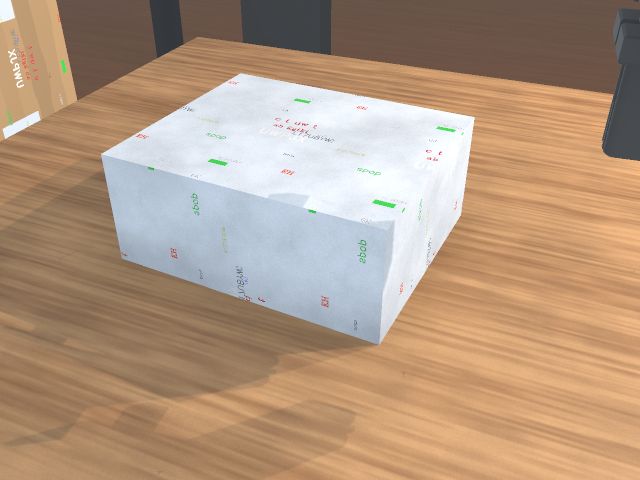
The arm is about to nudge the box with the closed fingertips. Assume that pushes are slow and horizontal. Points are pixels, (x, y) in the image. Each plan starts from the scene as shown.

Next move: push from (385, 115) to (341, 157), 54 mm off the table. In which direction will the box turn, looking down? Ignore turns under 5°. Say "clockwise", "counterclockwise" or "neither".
clockwise

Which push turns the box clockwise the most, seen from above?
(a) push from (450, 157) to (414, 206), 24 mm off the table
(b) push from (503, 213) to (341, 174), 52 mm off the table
(a)

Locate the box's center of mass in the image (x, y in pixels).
(298, 187)
